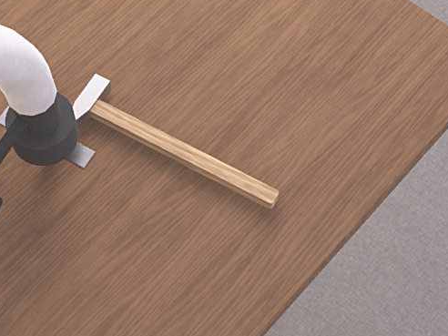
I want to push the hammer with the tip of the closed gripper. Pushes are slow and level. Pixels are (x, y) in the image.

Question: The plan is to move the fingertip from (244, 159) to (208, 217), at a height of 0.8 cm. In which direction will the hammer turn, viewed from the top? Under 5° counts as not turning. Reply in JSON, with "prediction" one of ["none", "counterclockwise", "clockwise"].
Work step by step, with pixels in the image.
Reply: In the image, it goes mostly down.
The center of mass is at (104, 110).
The push's line passes right of the center of mass.
Pushing down, right of the center of mass, turns it clockwise.
Answer: {"prediction": "clockwise"}
